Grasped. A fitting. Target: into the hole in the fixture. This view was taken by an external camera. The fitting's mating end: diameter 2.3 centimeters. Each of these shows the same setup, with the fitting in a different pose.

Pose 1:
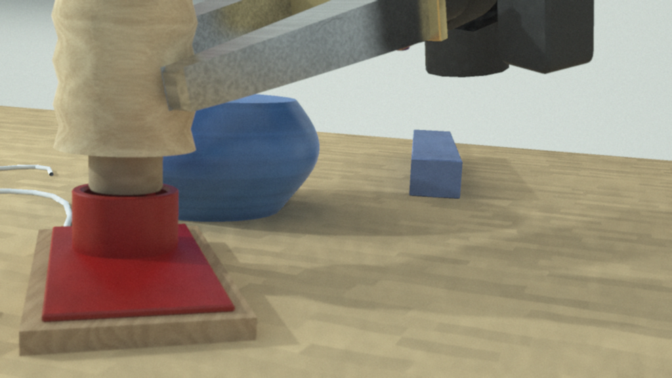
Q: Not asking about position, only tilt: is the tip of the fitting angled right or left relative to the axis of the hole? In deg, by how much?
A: 0°
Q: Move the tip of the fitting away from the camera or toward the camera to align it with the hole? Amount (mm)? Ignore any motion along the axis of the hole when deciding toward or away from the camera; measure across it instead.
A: 0.0 mm

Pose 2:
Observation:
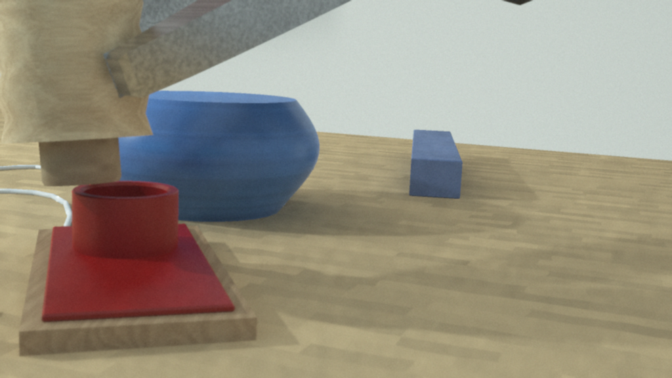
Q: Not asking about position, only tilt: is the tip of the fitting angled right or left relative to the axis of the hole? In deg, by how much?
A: right, 4°
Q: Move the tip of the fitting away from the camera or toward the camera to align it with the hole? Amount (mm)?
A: away, 11.2 mm

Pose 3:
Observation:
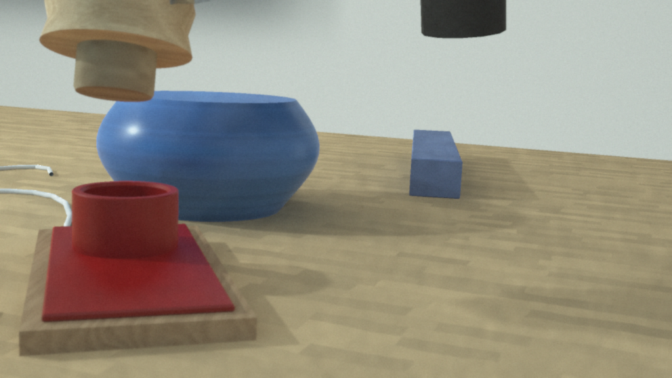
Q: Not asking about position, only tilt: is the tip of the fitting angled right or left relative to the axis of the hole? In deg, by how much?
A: left, 4°
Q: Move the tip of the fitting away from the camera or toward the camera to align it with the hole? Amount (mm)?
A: away, 16.1 mm

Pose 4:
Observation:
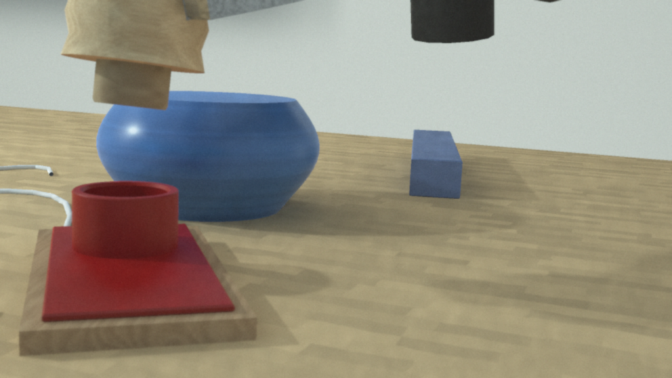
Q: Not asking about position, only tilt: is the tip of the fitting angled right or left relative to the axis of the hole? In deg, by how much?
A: left, 5°
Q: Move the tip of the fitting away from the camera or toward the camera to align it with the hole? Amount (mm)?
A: away, 1.5 mm

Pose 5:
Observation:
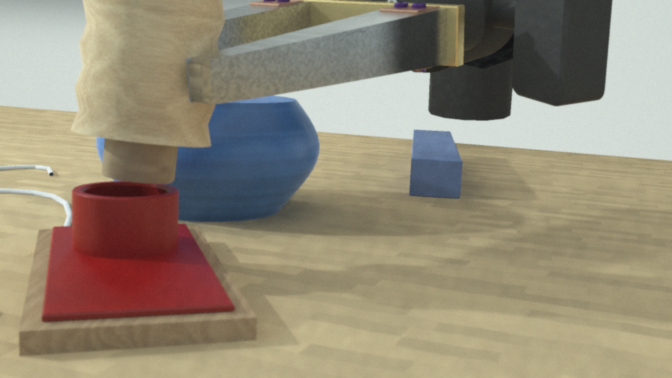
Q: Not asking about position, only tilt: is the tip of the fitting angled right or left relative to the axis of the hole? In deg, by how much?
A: left, 6°
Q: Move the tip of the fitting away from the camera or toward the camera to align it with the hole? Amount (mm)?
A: toward, 0.6 mm

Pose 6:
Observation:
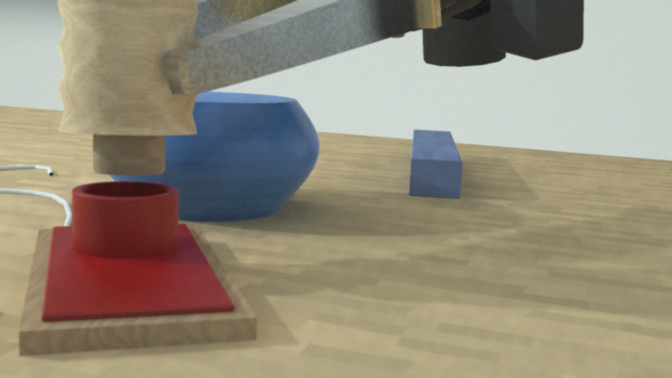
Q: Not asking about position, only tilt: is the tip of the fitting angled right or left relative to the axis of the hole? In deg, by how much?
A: 0°
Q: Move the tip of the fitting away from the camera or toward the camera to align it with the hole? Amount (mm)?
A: toward, 7.4 mm
